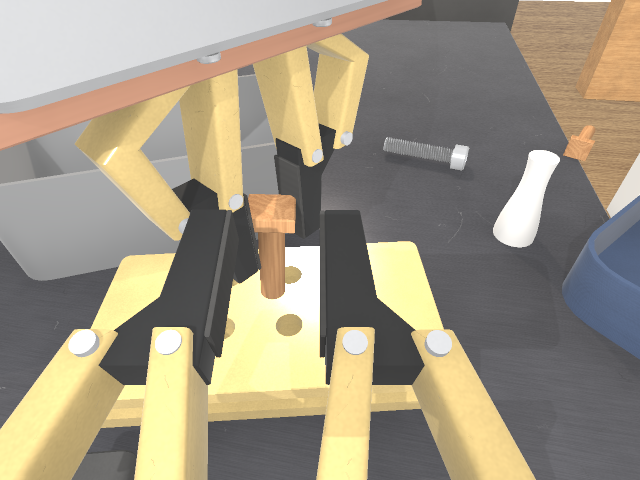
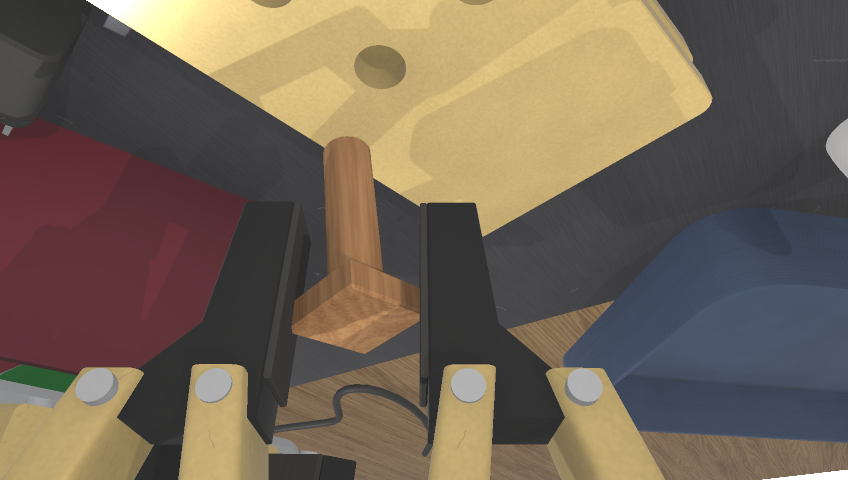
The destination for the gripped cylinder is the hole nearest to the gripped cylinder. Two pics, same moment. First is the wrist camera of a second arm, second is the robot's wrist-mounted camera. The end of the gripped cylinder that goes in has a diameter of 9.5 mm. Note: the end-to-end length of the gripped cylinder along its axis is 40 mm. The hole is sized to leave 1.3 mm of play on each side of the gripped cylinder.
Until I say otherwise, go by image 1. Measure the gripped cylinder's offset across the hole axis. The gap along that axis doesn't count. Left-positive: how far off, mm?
4.6 mm
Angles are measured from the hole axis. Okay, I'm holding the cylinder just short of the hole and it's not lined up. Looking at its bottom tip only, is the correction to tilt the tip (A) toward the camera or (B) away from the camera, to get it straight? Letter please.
B
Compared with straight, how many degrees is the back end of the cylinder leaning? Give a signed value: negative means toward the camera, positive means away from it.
+5°
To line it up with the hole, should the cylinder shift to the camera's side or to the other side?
the other side
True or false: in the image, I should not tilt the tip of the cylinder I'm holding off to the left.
True
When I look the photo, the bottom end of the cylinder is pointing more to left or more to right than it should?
left
